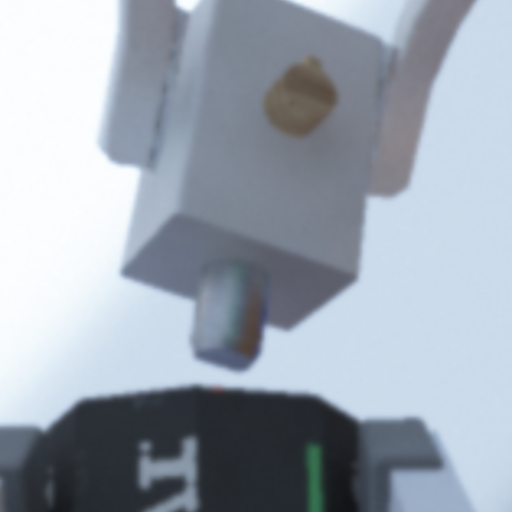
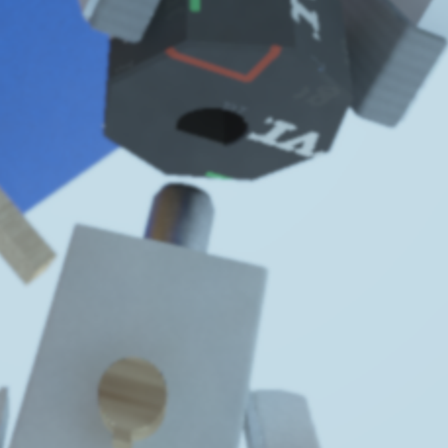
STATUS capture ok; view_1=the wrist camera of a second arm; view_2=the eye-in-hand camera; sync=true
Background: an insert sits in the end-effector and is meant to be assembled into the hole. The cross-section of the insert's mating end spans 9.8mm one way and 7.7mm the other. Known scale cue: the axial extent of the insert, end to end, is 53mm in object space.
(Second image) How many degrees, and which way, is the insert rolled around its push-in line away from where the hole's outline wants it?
25.8° counterclockwise.
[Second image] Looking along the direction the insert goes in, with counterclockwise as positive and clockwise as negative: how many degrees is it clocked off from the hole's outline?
25.8°
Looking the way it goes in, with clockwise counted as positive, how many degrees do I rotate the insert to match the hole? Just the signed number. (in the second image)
+25.8
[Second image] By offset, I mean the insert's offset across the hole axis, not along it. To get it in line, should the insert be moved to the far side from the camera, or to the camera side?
To the camera side, 3.3 mm.
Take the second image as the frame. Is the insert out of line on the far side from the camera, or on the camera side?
On the far side from the camera, 3.3 mm.
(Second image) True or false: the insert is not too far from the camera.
False
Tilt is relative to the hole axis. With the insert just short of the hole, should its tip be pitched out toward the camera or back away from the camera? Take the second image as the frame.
Back away from the camera
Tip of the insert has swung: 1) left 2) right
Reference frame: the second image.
2
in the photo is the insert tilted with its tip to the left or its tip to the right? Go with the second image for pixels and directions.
right
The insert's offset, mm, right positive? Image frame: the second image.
-4.0 mm
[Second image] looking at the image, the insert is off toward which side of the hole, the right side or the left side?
the left side
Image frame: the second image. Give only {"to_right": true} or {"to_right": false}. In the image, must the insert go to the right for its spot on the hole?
{"to_right": true}
